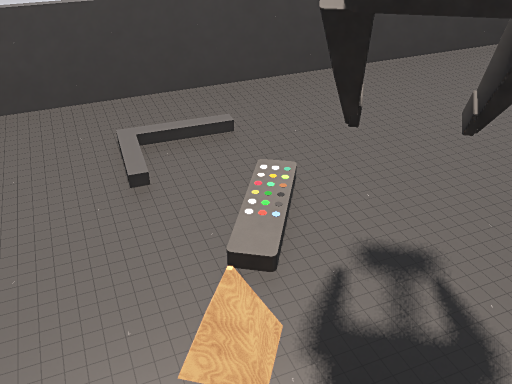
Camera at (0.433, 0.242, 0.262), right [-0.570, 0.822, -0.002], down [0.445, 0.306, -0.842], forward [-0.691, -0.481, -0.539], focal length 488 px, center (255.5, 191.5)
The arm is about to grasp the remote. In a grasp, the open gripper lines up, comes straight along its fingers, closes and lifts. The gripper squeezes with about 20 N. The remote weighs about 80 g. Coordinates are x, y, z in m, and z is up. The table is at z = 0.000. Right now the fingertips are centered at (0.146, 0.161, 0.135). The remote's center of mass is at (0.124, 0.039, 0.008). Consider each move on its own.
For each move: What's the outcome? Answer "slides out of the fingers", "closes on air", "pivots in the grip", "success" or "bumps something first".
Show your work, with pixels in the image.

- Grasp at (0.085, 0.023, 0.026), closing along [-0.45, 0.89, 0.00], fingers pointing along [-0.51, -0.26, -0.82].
Open fingertips: (243, 166) and (307, 170)
Their height above the table: 0.026 m
Way in: clear.
Between the pads: nothing. They close 0.007 m short of it.
Answer: closes on air

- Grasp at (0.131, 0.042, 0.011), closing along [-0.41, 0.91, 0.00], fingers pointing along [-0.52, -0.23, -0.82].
Open fingertips: (231, 206) and (299, 213)
Their height above the table: 0.011 m
Way in: clear.
The fingers overlap it by 0.012 m from their tips.
Width at the pads: 0.040 m
Once gripped, the pads press on it head-on.
Weight: about 80 g
Center of mass: (266, 207)
The pads can hold that.
Answer: success
